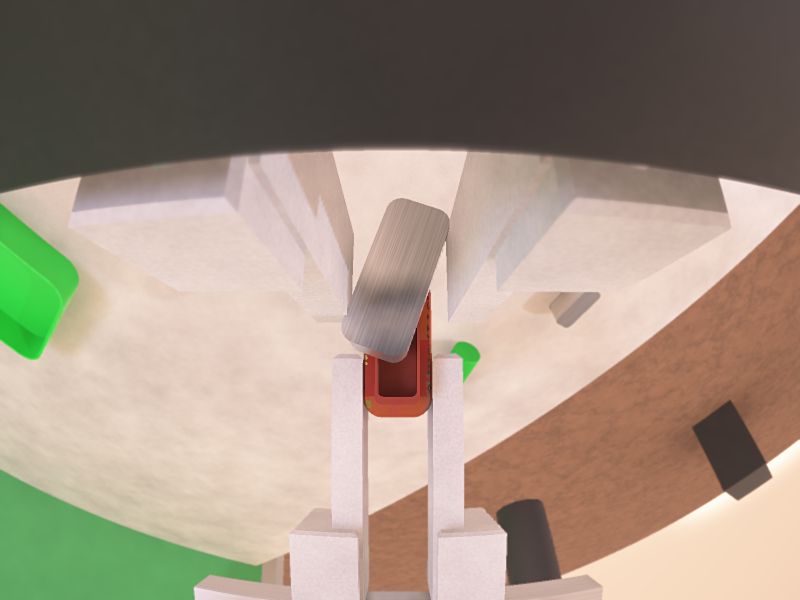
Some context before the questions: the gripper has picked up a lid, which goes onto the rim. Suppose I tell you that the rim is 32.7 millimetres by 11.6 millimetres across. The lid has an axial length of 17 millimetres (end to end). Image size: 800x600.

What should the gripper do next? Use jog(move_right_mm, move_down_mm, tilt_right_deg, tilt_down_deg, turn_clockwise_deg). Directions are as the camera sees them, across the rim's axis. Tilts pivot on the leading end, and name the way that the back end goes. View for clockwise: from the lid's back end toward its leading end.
jog(0.0, 13.3, 0, 1, -19)
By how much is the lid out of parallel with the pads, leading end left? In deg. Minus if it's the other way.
0
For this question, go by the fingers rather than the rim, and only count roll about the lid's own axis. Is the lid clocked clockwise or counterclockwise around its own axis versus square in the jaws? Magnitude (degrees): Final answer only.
clockwise, 19 degrees
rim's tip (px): (397, 341)
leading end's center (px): (397, 291)
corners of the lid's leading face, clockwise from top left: (392, 222), (446, 239), (402, 366), (345, 346)
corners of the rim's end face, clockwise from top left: (375, 280), (419, 280), (419, 404), (374, 404)
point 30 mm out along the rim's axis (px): (396, 320)
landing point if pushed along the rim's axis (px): (397, 291)
